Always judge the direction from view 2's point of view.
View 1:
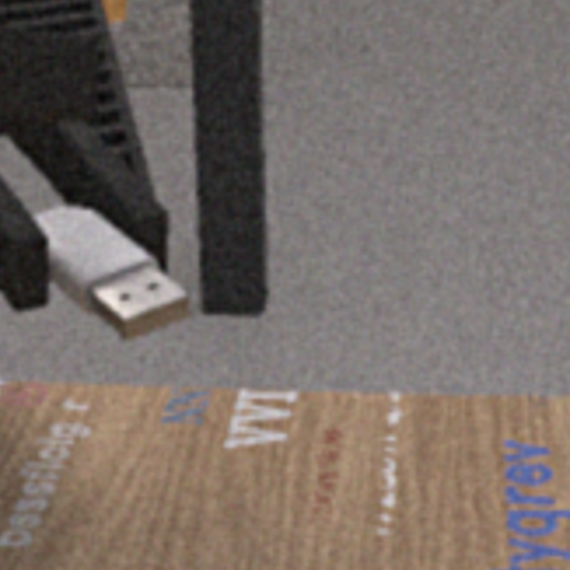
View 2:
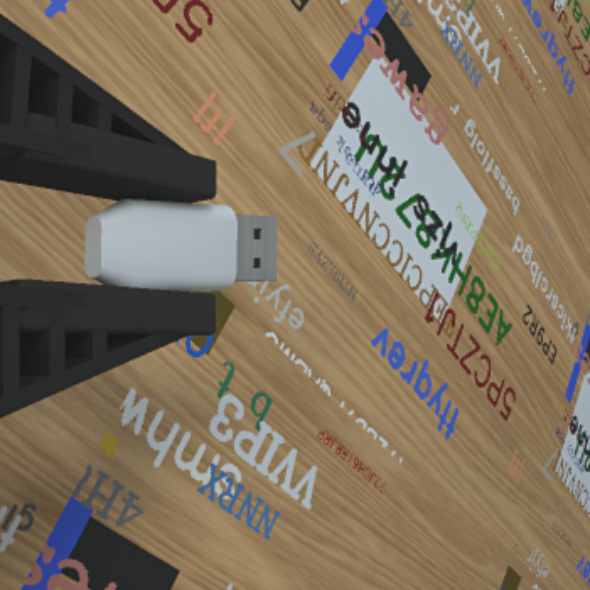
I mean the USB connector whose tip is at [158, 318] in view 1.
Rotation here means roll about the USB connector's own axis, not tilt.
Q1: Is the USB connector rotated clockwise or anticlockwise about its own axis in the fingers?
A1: Clockwise
